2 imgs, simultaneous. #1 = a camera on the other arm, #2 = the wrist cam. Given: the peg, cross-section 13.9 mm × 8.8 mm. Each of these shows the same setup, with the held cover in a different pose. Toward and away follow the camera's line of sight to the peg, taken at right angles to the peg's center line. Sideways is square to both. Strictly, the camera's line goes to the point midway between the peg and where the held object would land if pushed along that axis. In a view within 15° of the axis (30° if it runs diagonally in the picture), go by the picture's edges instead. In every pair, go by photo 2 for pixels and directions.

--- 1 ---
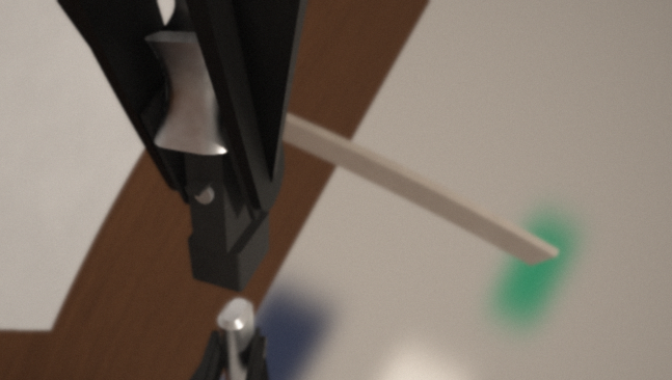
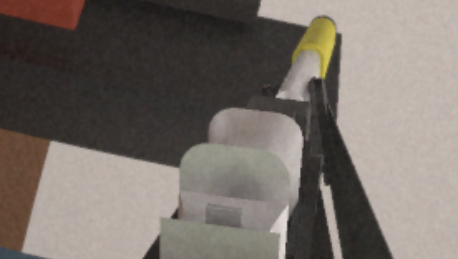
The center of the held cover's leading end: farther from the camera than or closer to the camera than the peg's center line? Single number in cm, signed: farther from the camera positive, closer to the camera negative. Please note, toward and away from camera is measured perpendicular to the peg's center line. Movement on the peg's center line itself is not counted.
0.00
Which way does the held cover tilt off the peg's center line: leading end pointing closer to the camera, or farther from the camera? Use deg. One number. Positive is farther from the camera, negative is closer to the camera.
0
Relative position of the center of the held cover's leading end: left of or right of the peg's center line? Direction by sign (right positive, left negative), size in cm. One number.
0.00
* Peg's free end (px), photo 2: x=287, y=116

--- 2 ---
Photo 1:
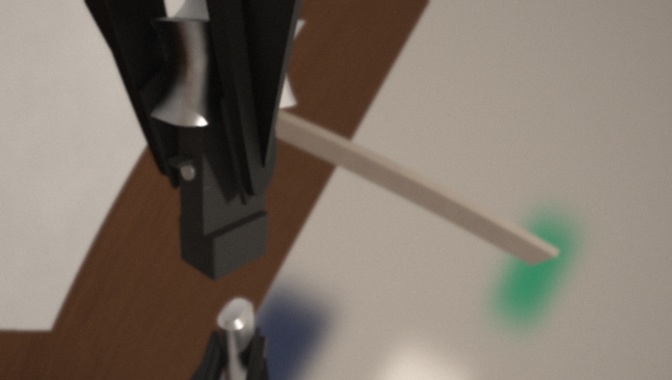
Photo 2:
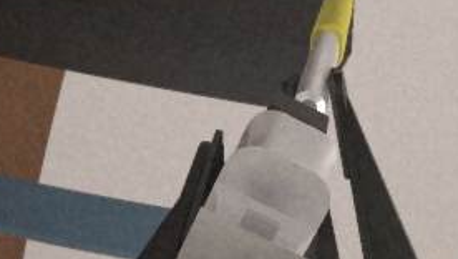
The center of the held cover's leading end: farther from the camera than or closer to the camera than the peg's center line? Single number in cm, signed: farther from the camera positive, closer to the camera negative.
-0.10
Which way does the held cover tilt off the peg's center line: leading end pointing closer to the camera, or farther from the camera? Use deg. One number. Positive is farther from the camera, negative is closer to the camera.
+7
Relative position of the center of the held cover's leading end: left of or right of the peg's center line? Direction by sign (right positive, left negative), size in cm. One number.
-0.37
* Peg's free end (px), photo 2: x=307, y=116

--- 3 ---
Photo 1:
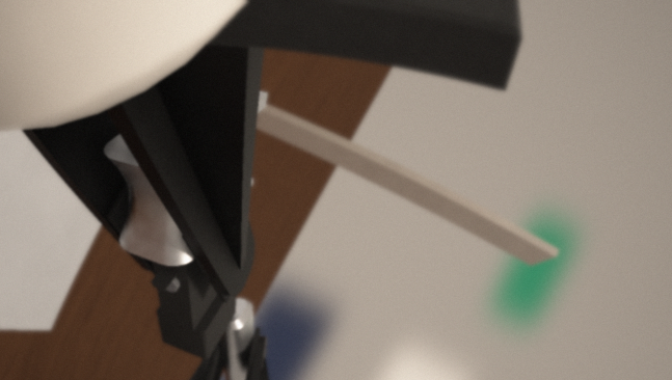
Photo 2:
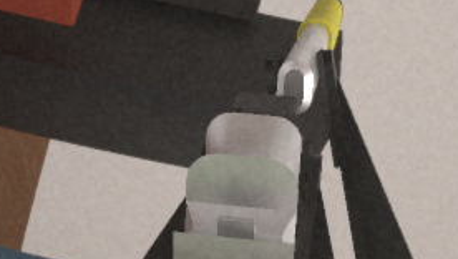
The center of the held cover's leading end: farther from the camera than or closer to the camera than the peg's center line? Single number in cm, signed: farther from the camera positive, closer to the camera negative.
+1.27
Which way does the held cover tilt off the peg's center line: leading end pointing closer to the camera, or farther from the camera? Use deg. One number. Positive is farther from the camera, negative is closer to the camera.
0
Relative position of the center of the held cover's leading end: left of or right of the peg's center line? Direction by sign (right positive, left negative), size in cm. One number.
-0.18
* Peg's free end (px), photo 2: x=293, y=89

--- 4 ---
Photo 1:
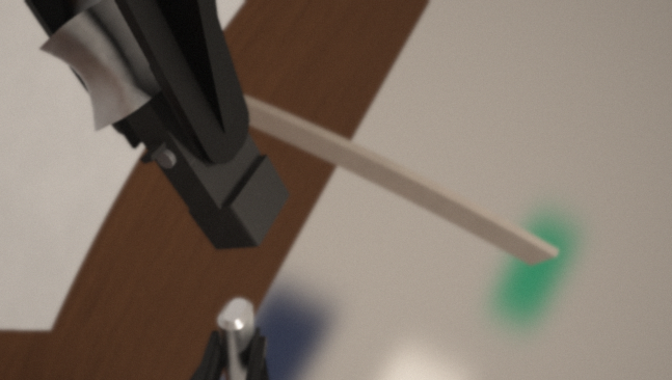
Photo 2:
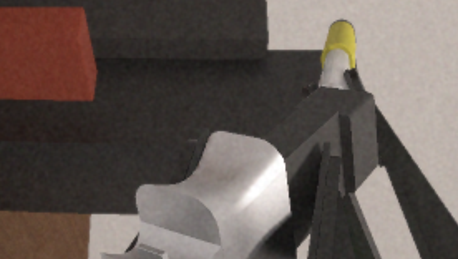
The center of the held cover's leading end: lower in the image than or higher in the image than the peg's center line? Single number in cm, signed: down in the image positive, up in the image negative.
-0.32
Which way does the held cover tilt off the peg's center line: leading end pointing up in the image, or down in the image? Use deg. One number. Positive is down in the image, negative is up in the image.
-12
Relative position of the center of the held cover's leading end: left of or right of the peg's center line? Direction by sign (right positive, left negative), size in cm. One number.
+0.52
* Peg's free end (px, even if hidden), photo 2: x=332, y=107
